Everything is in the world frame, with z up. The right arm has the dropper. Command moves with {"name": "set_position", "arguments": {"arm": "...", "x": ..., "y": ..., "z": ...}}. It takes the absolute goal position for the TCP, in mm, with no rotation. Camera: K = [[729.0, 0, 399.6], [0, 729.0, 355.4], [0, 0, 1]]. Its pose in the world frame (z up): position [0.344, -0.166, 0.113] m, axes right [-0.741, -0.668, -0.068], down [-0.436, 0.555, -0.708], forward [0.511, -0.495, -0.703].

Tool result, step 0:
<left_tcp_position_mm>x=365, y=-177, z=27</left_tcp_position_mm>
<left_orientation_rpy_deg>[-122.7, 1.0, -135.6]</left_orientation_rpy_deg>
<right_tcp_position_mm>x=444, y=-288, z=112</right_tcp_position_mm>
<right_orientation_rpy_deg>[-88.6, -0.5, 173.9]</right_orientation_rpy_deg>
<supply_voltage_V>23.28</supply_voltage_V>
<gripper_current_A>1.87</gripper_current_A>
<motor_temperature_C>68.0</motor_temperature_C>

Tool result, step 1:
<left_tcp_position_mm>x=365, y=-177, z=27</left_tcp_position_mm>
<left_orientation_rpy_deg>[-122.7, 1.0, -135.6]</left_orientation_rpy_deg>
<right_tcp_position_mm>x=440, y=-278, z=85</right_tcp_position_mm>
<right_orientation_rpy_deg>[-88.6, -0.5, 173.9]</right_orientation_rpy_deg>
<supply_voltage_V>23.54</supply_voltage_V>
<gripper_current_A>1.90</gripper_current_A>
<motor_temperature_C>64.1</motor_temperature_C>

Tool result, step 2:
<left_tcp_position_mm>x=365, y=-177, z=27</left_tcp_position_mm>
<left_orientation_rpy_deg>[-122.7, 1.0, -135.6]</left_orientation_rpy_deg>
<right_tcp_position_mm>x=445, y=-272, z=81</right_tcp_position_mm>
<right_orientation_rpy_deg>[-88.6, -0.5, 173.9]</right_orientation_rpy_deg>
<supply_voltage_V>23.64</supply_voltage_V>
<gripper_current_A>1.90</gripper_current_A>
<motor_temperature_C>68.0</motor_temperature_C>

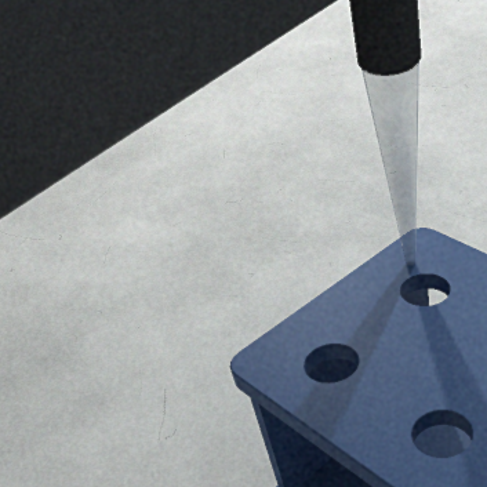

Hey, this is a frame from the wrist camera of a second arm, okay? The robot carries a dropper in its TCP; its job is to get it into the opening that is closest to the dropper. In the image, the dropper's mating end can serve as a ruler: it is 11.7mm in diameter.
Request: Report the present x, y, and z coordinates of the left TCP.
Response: x=365, y=-177, z=27
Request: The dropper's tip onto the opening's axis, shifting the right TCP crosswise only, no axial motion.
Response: {"name": "set_position", "arguments": {"arm": "right", "x": 436, "y": -267, "z": 81}}
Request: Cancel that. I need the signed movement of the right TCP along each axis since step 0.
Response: x=1, y=16, z=-31
